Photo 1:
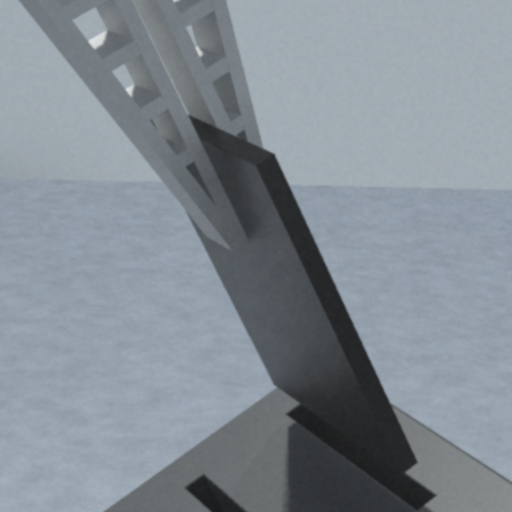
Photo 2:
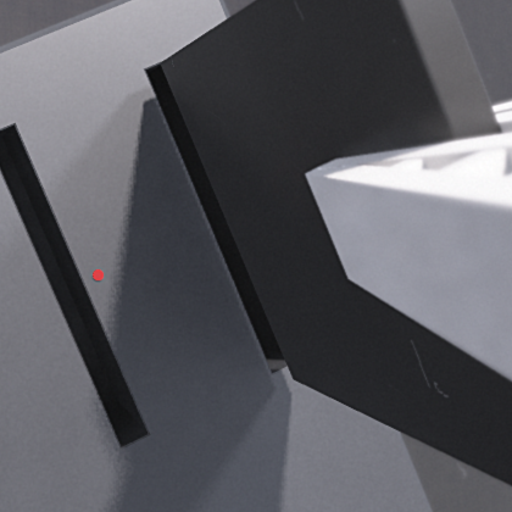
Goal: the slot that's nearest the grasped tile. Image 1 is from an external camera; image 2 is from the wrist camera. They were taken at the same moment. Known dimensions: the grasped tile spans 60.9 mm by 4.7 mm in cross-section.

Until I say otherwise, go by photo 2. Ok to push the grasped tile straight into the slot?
Yes. It's lined up and straight, so push it straight in.
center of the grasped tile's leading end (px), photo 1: [341, 422]
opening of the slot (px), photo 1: [356, 452]
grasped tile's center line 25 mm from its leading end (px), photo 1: [302, 341]
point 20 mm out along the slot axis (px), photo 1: [326, 389]
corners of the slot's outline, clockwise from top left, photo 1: [286, 413], [303, 401], [435, 495], [417, 510]
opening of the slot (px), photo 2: [223, 218]
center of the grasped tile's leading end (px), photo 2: [238, 217]
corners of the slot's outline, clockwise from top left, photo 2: [145, 69], [172, 58], [298, 361], [272, 373]
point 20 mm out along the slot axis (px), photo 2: [257, 220]
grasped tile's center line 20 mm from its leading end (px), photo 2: [277, 219]
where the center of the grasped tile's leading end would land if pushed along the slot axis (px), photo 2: [222, 216]
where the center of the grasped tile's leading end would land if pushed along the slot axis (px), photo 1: [356, 451]
